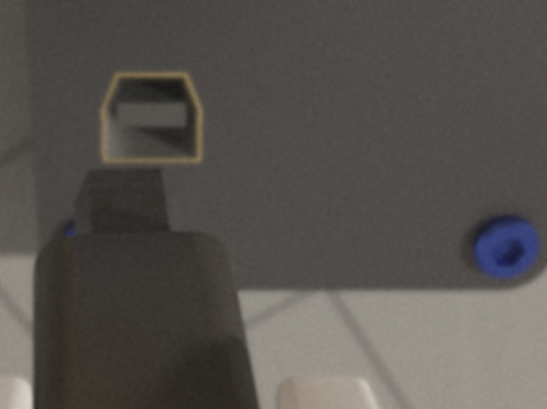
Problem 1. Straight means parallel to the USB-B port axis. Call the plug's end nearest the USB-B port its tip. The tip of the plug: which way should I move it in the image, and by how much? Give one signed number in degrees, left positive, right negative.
-3.6°
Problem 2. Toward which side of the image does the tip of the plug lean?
Left
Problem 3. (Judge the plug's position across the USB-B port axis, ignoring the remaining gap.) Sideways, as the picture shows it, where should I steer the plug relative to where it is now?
Further right
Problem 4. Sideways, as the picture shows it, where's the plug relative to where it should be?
Too far left
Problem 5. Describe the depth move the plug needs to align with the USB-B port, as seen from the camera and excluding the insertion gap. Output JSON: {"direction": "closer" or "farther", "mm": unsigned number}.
{"direction": "farther", "mm": 3.0}
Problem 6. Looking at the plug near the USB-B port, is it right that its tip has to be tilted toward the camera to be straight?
No
